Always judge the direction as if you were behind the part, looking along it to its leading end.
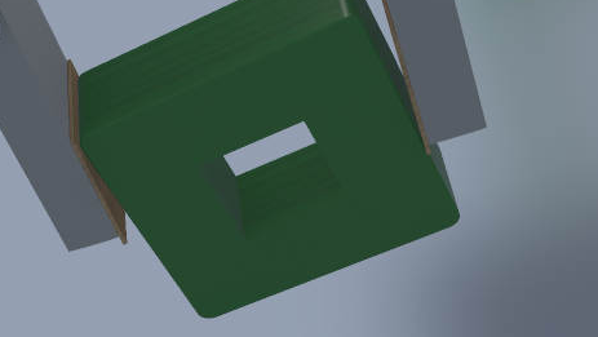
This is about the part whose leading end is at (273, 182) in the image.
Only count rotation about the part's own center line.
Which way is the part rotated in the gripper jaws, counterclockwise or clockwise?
Clockwise

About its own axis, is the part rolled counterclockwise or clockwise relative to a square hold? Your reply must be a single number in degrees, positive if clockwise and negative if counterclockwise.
7
